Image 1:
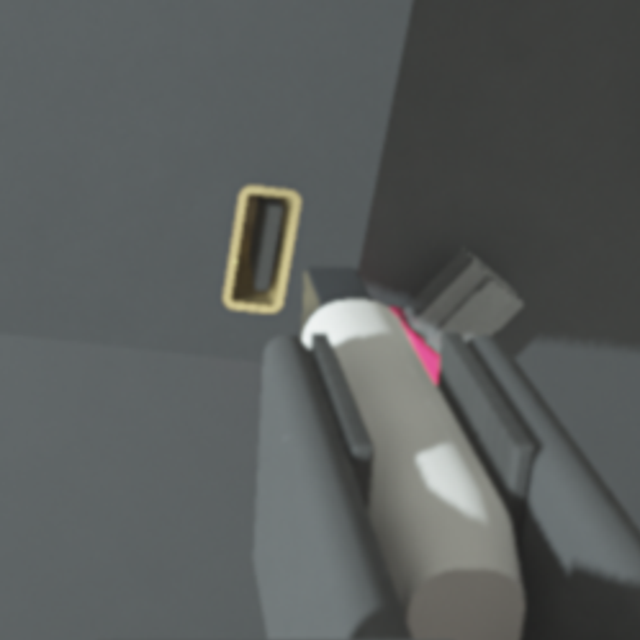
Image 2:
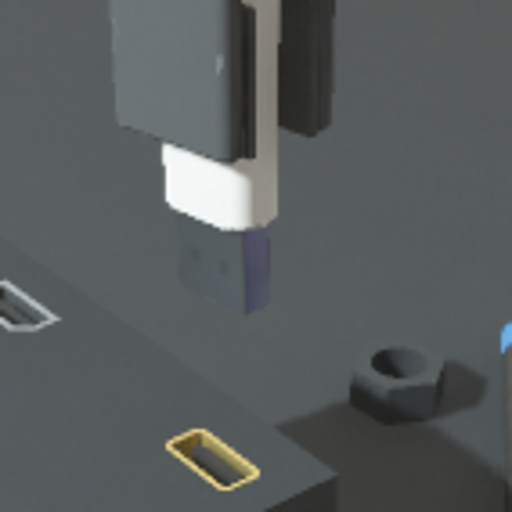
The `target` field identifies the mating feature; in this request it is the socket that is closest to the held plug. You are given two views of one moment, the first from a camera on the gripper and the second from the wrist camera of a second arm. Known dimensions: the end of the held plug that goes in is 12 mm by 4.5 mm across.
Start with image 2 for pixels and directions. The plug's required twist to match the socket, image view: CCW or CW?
CW

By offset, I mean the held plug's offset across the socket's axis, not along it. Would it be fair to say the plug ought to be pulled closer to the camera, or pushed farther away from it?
pulled

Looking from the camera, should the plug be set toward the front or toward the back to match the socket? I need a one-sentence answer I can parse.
It should be set toward the front.

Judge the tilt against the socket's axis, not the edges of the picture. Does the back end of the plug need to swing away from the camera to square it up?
No
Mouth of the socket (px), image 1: (261, 250)
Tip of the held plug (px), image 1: (326, 329)
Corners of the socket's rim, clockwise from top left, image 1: (247, 192), (294, 197), (275, 307), (229, 302)
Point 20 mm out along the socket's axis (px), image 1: (278, 323)
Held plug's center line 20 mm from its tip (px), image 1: (366, 428)
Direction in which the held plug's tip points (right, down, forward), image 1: [0.00, -0.39, 0.92]
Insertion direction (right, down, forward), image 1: [0.02, -0.42, 0.91]
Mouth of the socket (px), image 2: (211, 459)
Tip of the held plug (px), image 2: (224, 294)
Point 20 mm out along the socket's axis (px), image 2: (206, 331)
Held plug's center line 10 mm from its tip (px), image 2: (222, 223)
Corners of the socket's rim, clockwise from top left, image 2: (169, 445), (199, 430), (256, 473), (224, 488)
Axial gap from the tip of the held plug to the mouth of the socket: 23.3 mm
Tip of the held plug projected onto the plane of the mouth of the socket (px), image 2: (229, 443)
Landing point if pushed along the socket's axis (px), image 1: (298, 243)
